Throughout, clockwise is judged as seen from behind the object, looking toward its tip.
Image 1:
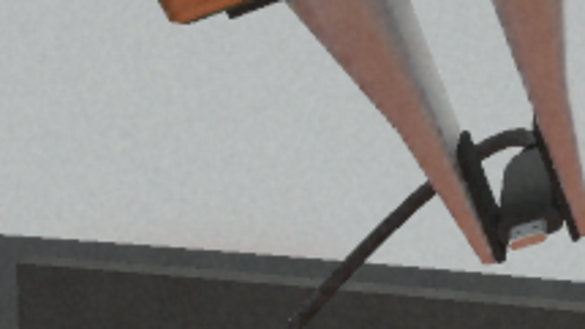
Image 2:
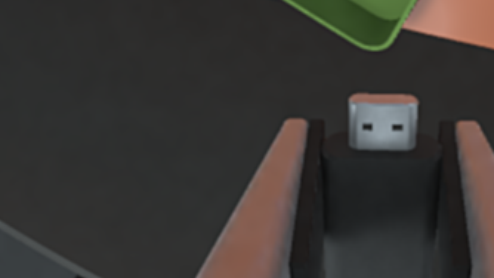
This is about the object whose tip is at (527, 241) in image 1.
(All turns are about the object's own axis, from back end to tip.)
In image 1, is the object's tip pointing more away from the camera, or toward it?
Toward
